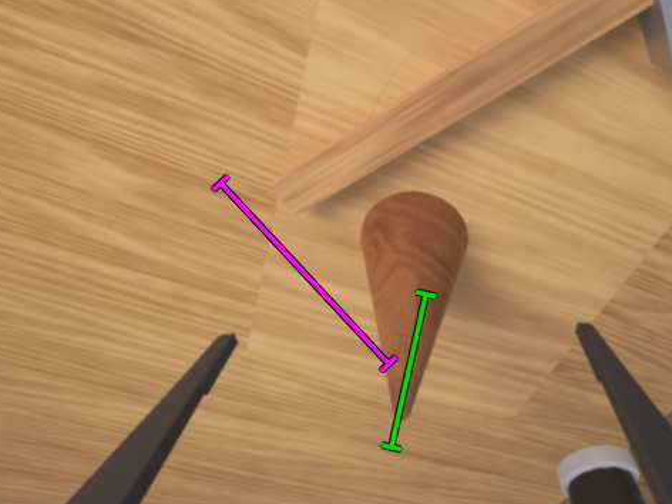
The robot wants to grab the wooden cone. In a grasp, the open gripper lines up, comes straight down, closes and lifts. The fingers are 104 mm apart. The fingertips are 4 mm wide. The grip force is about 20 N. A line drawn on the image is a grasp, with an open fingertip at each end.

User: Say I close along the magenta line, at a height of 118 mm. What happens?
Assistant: A finger hits the wooden cone on the way in.
